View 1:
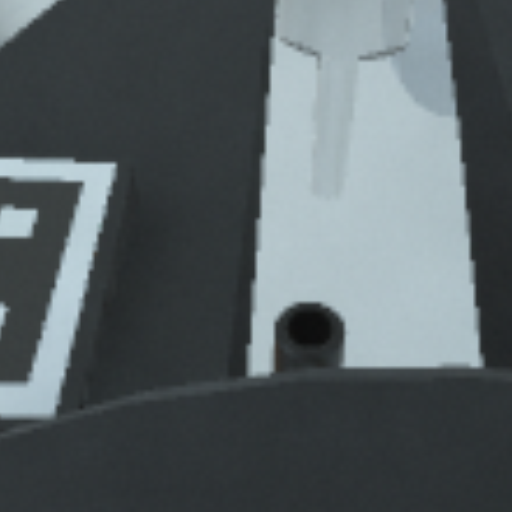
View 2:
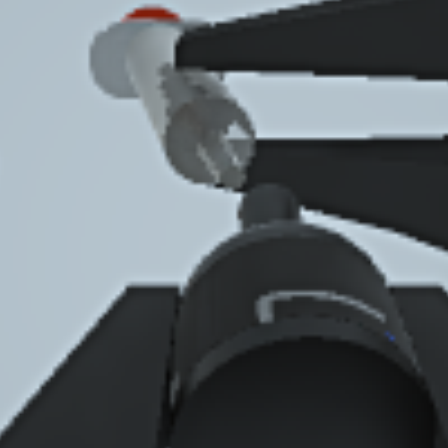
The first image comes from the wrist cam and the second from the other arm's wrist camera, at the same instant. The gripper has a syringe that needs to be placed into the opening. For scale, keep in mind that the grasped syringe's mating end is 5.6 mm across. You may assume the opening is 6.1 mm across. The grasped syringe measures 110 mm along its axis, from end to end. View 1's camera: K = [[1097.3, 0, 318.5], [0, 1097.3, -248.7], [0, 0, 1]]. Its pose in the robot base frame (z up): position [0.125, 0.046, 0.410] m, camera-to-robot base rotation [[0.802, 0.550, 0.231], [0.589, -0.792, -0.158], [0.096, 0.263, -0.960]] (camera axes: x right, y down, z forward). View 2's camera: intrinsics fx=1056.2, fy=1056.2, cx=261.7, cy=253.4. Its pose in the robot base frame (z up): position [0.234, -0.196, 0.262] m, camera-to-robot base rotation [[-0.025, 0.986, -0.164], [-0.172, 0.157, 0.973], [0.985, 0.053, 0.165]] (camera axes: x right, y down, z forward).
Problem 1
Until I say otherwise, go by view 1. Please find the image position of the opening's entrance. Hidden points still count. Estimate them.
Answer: (310, 328)
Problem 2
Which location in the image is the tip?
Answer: (327, 189)
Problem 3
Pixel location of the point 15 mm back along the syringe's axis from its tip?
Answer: (336, 83)
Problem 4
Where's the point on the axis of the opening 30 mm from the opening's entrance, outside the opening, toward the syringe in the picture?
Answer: (321, 142)
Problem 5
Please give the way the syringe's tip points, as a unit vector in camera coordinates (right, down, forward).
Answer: [-0.08, 0.98, 0.17]
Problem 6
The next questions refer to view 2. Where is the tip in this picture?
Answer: (232, 178)
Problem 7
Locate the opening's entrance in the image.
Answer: (268, 211)
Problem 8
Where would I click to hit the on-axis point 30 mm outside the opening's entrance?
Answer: (259, 148)
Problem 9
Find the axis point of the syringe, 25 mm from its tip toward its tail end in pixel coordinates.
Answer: (207, 136)
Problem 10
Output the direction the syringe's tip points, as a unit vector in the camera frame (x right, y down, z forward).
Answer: [0.22, 0.38, -0.90]
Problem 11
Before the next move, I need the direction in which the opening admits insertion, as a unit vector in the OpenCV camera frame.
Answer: [0.05, 0.41, -0.91]
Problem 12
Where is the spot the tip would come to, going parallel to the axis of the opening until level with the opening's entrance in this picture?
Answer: (235, 219)
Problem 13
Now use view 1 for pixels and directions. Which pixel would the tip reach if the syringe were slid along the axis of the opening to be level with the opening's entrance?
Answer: (320, 297)
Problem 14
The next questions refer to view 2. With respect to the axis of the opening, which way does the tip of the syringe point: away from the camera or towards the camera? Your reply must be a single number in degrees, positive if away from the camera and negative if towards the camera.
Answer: -1
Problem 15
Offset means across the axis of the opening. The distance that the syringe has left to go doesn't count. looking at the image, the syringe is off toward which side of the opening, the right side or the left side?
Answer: the left side
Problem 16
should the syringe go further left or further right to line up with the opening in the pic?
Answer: further right
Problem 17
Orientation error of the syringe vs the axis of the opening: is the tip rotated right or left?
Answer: Right
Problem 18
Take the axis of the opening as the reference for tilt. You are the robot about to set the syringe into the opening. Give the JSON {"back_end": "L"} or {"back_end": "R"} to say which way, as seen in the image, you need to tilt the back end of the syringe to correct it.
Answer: {"back_end": "R"}
